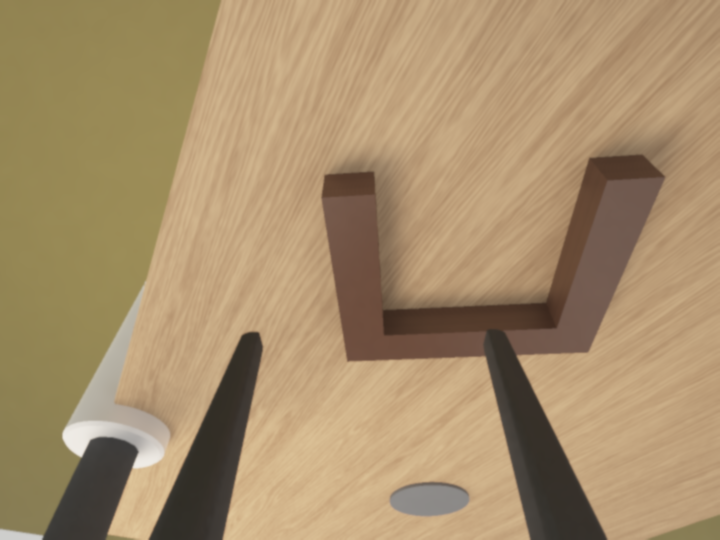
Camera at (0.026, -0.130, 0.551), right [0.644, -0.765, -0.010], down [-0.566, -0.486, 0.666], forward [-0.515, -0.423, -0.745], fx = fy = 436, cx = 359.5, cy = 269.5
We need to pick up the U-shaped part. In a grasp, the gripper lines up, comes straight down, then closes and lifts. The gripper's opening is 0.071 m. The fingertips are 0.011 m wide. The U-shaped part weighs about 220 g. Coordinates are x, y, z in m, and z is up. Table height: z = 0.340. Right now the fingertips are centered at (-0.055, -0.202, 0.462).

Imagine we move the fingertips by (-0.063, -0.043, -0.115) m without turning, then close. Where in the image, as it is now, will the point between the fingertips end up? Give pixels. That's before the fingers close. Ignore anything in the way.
(355, 272)

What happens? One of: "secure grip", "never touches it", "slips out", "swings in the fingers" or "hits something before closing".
secure grip
